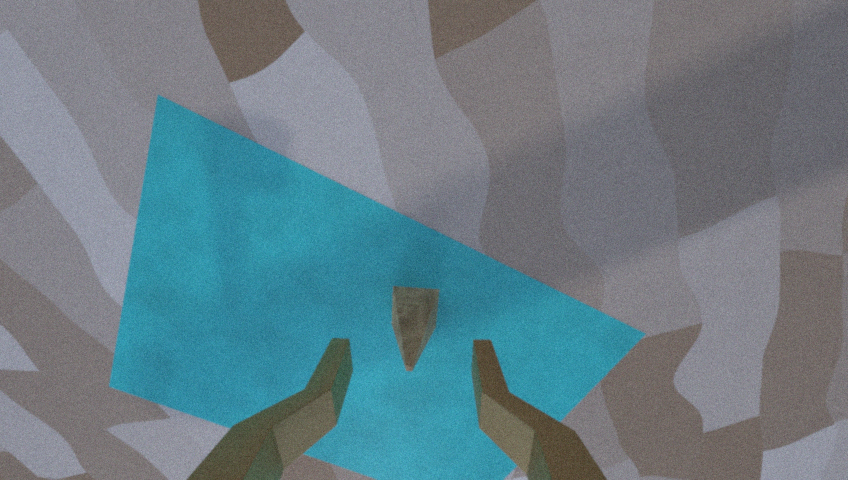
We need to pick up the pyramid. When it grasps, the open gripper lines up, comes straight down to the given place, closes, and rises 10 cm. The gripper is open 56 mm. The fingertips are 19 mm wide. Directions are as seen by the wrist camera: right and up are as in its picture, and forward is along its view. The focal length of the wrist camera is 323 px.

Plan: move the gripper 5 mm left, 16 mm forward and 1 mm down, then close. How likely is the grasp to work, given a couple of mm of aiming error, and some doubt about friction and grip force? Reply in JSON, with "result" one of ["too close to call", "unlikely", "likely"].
{"result": "too close to call"}

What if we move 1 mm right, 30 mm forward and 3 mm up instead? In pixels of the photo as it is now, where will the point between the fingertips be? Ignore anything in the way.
[414, 331]

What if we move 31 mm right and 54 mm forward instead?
[464, 325]

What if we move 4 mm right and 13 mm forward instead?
[419, 346]
